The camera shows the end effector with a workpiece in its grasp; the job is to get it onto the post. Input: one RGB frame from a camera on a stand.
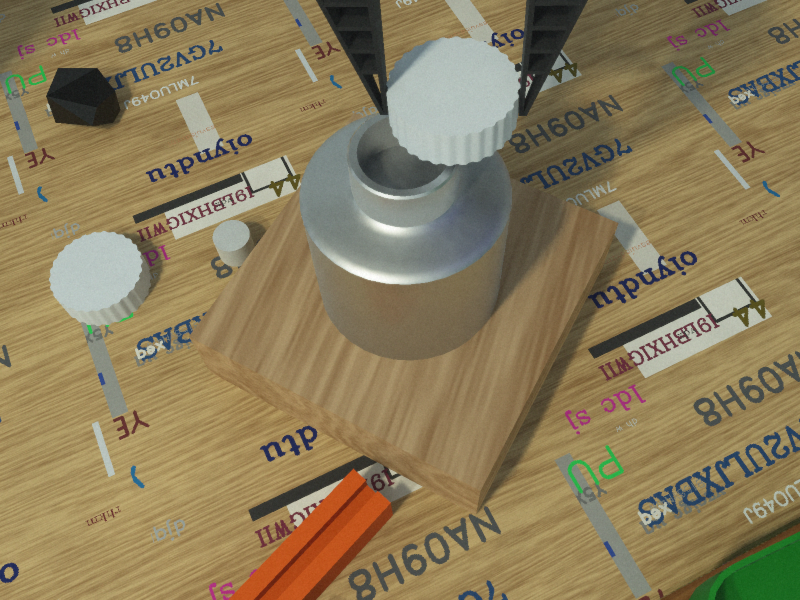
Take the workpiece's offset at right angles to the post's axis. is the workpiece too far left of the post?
no
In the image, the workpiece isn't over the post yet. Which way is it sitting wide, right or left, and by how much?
Right, 19 mm
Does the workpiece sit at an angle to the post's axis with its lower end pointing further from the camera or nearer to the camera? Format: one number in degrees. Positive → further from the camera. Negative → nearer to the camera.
-1
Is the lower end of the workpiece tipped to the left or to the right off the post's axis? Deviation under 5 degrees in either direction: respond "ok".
ok
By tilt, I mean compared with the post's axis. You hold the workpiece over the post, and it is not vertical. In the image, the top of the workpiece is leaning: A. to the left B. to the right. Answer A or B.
A
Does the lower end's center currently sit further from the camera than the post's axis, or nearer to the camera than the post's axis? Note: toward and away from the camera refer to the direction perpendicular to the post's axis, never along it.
Further
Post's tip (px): x=403, y=151
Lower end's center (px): x=453, y=115
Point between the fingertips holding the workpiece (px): x=453, y=111
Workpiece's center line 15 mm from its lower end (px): x=452, y=87
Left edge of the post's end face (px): x=348, y=151
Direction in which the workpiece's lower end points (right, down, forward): [0.06, 0.49, 0.87]
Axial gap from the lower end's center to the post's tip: 2 mm
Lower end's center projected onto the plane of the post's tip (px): x=453, y=118
